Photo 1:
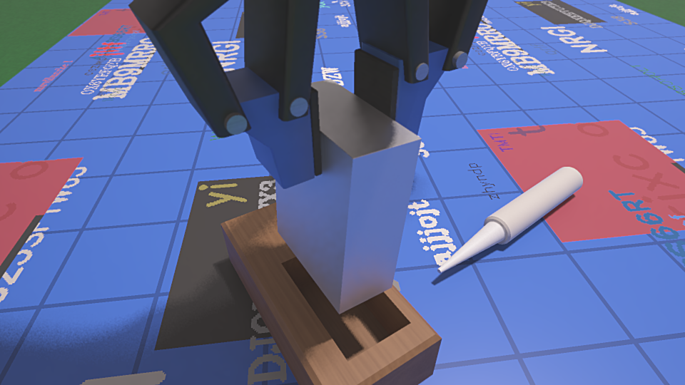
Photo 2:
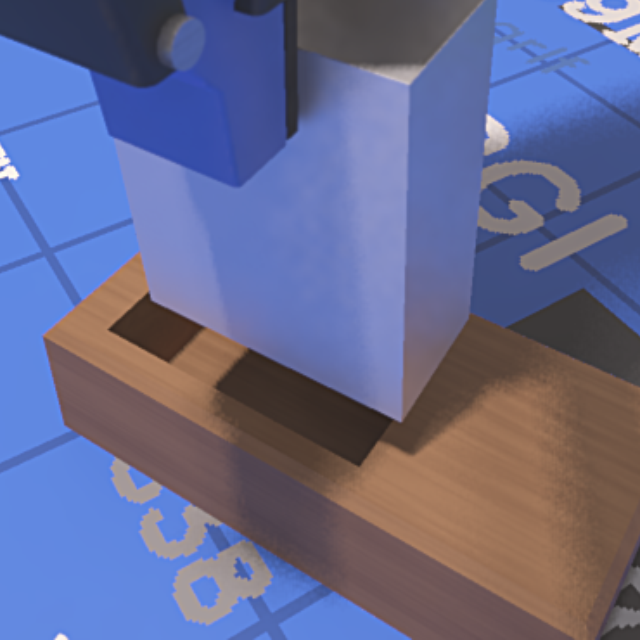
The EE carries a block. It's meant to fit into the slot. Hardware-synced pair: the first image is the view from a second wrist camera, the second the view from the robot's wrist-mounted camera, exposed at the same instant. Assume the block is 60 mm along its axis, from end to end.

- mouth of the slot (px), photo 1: [341, 291]
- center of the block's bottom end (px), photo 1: [331, 258]
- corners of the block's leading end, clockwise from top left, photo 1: [277, 231], [325, 214], [391, 287], [339, 314]
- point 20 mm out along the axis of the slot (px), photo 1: [340, 255]
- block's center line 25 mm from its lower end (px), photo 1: [334, 206]
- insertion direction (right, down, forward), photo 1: [0.00, 0.79, 0.62]
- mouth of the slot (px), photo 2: [272, 341]
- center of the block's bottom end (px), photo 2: [307, 309]
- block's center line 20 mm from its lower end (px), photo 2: [300, 219]
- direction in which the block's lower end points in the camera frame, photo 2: [0.05, 0.75, 0.66]
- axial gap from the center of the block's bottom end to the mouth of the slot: 12 mm
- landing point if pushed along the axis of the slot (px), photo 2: [307, 359]
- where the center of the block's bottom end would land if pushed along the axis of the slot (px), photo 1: [331, 278]
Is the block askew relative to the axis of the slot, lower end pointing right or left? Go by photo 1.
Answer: left
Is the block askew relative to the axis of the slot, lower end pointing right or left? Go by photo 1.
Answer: left
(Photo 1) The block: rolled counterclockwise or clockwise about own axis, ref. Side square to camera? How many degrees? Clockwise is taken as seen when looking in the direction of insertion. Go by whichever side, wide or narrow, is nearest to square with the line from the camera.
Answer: 34.3° counterclockwise
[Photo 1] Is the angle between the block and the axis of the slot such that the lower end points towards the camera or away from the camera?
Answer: towards
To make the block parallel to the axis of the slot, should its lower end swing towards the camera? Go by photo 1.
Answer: no
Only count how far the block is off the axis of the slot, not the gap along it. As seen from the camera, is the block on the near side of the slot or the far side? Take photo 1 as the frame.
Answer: far
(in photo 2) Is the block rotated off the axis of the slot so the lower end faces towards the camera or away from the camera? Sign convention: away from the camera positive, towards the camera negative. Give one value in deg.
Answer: 3.2
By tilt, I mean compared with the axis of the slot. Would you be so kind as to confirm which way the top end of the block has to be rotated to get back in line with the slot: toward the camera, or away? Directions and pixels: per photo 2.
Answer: Away
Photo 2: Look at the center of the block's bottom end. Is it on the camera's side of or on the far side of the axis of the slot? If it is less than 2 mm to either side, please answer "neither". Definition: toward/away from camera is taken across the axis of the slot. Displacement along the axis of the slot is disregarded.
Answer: camera's side
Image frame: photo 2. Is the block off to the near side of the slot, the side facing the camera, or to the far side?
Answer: near
